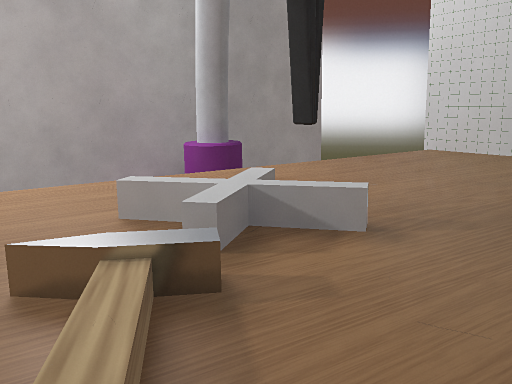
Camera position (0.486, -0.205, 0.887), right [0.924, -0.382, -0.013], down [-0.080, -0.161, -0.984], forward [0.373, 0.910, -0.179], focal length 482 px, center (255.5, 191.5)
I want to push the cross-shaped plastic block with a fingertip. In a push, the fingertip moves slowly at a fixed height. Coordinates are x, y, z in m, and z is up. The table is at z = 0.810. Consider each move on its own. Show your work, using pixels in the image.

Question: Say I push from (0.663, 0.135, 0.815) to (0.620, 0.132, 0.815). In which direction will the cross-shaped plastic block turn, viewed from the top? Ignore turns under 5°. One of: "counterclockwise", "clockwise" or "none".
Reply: Center of mass: (238, 201)
Path: (298, 194) to (250, 199)
Looking along the push, its line passes 0.041 m right of the center of mass.
Pushing on the right turns it counterclockwise.
Answer: counterclockwise

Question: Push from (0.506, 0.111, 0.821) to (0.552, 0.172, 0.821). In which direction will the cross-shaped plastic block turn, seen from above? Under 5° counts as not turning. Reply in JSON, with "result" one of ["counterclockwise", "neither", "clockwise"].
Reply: Center of mass: (238, 201)
Path: (97, 210) to (151, 190)
Looking along the push, its line passes 0.083 m left of the center of mass.
Pushing on the left turns it clockwise.
Answer: {"result": "clockwise"}

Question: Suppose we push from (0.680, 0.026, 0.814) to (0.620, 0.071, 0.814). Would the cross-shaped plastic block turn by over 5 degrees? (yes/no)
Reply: Center of mass: (238, 201)
Path: (406, 222) to (285, 216)
Looking along the push, its line passes 0.002 m right of the center of mass.
That leaves almost no lever to turn it.
Answer: no

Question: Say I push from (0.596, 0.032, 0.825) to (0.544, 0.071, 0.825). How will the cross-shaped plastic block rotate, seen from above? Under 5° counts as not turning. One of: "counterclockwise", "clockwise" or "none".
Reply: Center of mass: (238, 201)
Path: (277, 216) to (169, 211)
Looking along the push, its line passes 0.044 m left of the center of mass.
Pushing on the left turns it clockwise.
Answer: clockwise

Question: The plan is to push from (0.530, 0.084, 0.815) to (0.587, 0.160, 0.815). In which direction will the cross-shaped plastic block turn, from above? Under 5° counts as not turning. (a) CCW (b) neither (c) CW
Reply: Center of mass: (238, 201)
Path: (142, 226) to (200, 196)
Looking along the push, its line passes 0.048 m left of the center of mass.
Pushing on the left turns it clockwise.
Answer: c

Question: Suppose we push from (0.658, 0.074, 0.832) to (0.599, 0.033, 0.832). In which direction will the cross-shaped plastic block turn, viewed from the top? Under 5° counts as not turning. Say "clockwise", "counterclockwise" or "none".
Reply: Center of mass: (238, 201)
Path: (333, 184) to (282, 203)
Looking along the push, its line passes 0.049 m left of the center of mass.
Pushing on the left turns it clockwise.
Answer: clockwise
